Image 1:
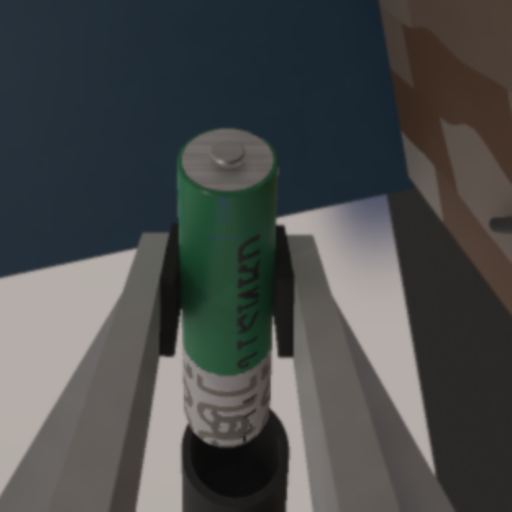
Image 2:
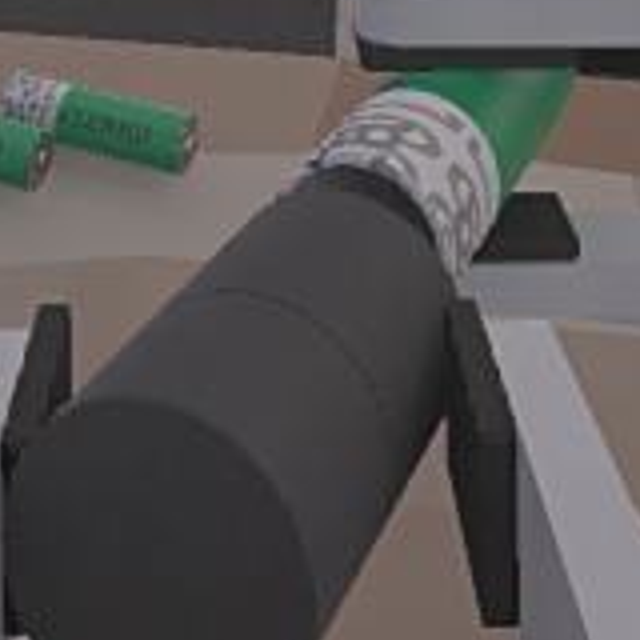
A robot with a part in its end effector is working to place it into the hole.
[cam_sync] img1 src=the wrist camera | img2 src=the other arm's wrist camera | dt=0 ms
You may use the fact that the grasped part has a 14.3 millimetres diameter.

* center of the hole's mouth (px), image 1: (235, 447)
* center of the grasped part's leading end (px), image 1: (227, 403)
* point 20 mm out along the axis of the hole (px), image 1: (237, 362)
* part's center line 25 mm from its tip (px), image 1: (227, 291)
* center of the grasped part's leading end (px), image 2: (355, 252)
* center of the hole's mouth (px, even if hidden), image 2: (339, 322)
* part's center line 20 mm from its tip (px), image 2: (426, 160)
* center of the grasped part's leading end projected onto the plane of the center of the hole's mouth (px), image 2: (318, 297)
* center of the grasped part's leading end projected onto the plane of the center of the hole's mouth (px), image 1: (226, 438)

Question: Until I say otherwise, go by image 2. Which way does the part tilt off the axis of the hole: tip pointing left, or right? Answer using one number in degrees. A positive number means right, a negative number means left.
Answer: 0

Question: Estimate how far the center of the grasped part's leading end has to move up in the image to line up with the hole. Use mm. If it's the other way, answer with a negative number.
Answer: -1

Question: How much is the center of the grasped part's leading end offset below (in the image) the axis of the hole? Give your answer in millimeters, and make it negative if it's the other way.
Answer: -1

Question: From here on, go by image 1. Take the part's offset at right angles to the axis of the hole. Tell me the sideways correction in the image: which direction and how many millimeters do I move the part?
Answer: Right, 1 mm
